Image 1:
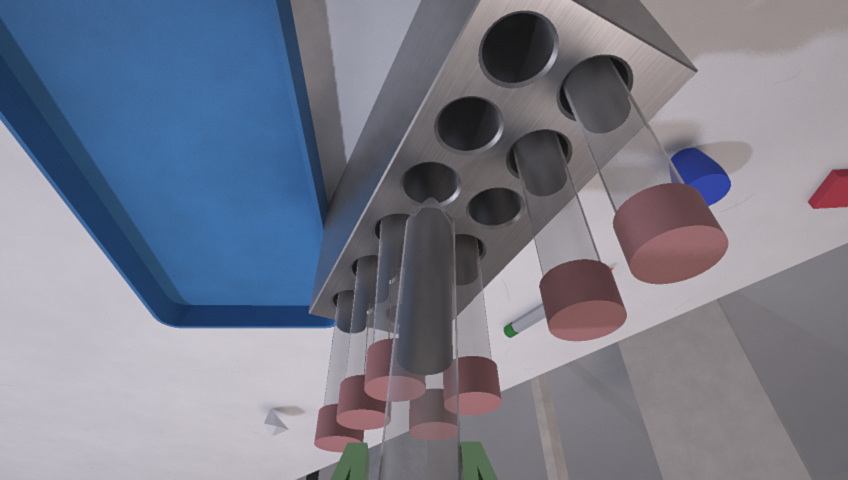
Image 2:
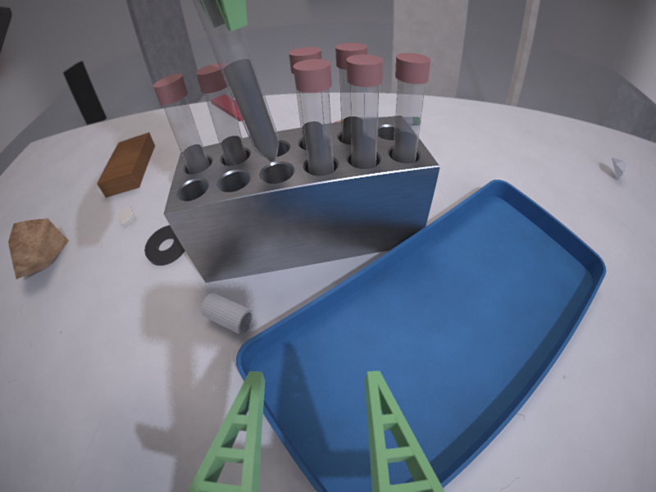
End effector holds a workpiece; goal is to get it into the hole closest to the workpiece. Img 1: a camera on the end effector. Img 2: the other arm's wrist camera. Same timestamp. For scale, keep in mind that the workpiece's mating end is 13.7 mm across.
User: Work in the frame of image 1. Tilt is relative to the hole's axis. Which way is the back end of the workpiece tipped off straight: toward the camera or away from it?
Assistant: The back end is tipped toward the camera.

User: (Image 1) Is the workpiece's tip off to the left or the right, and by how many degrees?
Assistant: The right, 2.5°

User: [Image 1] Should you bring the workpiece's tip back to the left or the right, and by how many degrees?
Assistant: The left, 2.5°

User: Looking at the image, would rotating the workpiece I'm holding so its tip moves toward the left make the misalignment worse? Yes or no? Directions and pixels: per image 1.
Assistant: No

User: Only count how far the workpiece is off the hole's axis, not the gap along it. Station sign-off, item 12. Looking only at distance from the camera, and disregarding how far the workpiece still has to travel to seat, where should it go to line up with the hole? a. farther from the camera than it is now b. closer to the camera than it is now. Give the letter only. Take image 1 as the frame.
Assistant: a
